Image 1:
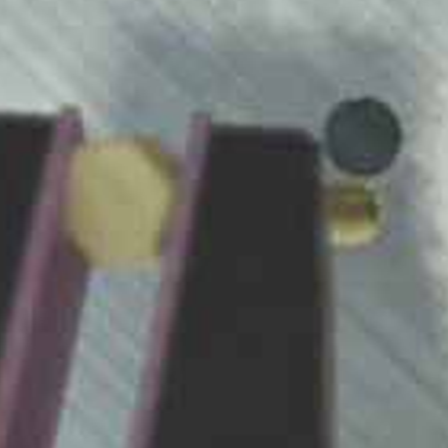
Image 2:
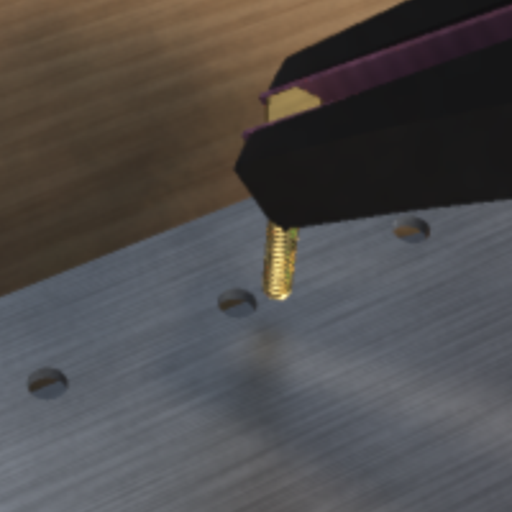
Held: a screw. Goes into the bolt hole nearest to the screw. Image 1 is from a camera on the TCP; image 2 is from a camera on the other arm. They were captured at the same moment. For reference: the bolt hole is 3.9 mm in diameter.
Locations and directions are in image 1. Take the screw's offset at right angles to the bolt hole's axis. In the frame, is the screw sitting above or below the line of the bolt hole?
Below
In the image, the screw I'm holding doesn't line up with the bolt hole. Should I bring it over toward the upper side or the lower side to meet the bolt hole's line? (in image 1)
upper
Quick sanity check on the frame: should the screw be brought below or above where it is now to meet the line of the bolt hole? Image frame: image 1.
Above
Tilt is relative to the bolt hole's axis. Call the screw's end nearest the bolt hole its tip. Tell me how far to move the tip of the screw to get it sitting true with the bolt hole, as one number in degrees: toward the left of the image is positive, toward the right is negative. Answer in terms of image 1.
11°
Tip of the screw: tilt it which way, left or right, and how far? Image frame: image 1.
11° to the left
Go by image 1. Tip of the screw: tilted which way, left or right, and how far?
11° to the right
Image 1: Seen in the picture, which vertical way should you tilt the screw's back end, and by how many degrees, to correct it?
Down, 2°
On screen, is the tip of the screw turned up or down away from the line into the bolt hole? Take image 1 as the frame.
down
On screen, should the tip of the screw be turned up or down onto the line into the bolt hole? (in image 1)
up
